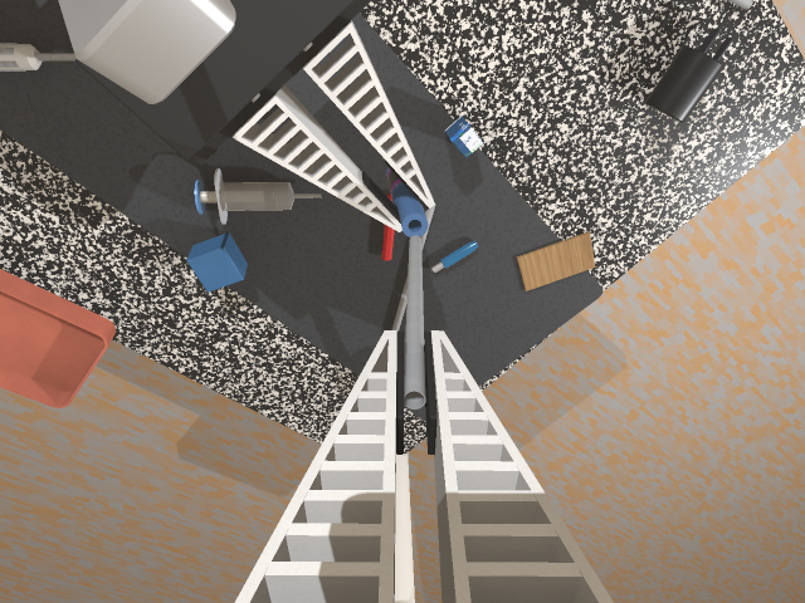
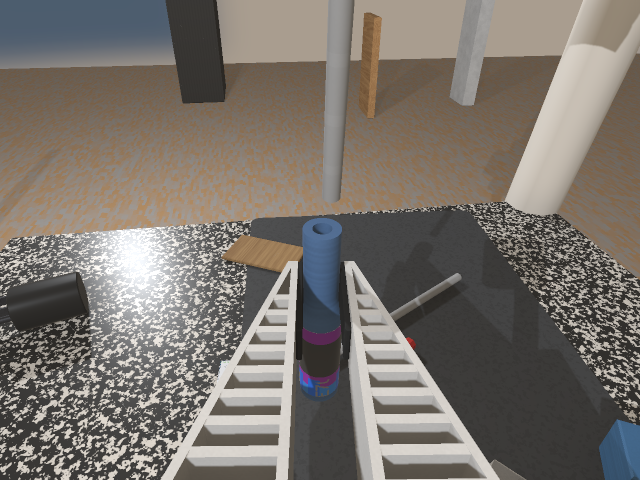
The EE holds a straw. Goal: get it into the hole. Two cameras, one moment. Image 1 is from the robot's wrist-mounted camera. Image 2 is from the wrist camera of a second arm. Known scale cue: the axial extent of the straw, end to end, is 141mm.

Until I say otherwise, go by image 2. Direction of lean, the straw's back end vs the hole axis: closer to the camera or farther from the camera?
Closer
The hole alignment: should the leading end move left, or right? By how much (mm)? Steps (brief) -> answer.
Leading end at [331, 196], hole at [322, 228]
Gap along the axis ≈ 12.1 mm
Pushed straight in, it lands at [330, 225]
Its miss has a component of 7.8 px right
Scale that way ≈ 2.78 px/mm
Offset = 7.8 / 2.78 = 2.8 mm
=> 2.8 mm left
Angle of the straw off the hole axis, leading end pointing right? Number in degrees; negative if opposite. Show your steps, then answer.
Leading end at [331, 196]
50 mm back along its center line: [338, 49]
If it were straight, that would be at [336, 39]
The difference has a component of 2.2 px right
At about 3.72 px/mm, that's 2.2 / 3.72 = 0.6 mm
Its back end leans asin(0.6 / 50) = 1° that way, so its leading end points left
=> -1
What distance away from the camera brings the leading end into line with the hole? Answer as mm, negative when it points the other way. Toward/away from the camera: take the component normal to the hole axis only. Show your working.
Image 2: leading end at [331, 196], hole at [322, 228]
Image 1: leading end at [415, 241], hole at [415, 226]
Let g be the gap along the axis, d the offset away from image 2's camera, and s the offset to the right in image 2
s ≈ 2.8 mm
In image 2 it looks 11.1 mm out along the axis: 0.83 g + 0.56 d - 0.01 s = 11.1
In image 1 it looks 7.7 mm out along the axis: 0.42 g + 0.84 d + 0.34 s = 7.7
Solving: g = 12.1 mm, d = 2.0 mm
=> -2.0
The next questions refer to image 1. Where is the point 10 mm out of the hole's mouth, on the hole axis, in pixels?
[417, 233]
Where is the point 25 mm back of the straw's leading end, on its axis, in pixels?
[415, 257]
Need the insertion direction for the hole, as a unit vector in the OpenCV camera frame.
[-0.09, -0.53, 0.85]
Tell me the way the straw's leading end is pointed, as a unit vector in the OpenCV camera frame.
[0.03, -0.41, 0.91]
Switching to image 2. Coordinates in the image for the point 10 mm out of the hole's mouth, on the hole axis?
[322, 204]
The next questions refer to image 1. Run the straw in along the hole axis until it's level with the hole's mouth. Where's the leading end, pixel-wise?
[412, 231]
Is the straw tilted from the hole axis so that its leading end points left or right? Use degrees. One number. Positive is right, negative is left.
5
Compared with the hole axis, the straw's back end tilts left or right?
Left
